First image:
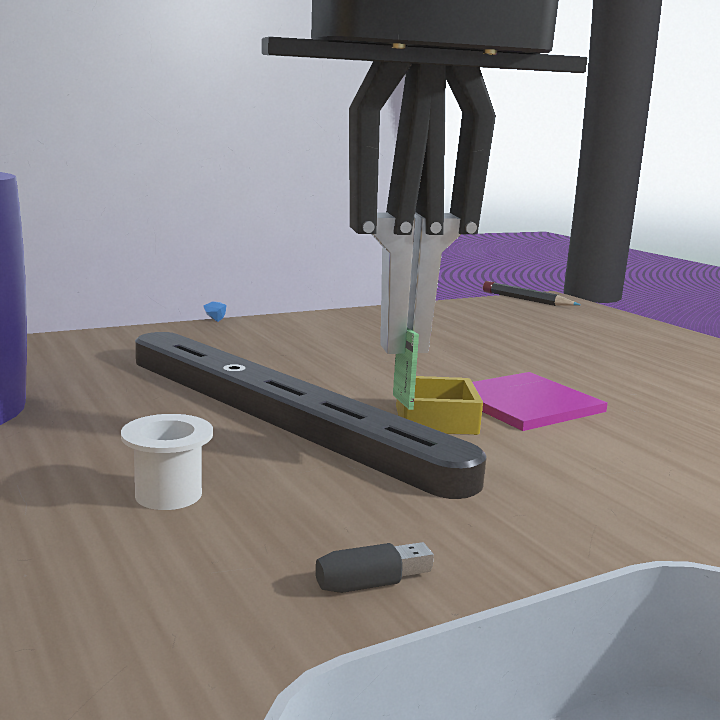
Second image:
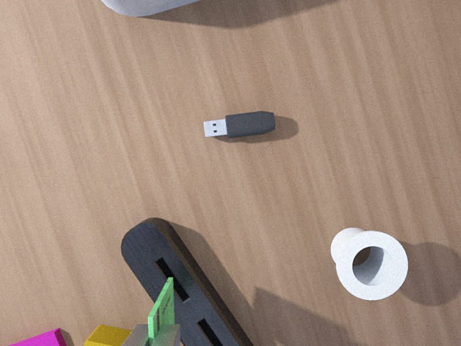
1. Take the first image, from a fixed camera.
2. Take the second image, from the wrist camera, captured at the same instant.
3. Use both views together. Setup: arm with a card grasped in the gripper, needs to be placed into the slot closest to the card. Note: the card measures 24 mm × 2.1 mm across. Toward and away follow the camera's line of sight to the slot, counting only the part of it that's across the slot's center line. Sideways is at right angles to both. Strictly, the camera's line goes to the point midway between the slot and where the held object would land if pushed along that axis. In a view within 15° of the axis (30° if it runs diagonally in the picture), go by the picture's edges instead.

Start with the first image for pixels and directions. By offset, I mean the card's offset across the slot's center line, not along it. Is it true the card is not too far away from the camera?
No
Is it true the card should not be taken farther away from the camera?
Yes
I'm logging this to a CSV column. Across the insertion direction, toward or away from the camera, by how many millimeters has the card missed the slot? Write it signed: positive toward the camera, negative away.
-3.4
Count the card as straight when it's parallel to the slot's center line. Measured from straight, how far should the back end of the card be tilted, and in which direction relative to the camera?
5.7°, toward the camera
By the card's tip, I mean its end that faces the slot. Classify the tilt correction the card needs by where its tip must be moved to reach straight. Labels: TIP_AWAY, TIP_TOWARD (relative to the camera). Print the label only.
TIP_AWAY
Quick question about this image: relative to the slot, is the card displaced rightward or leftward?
It's displaced leftward.
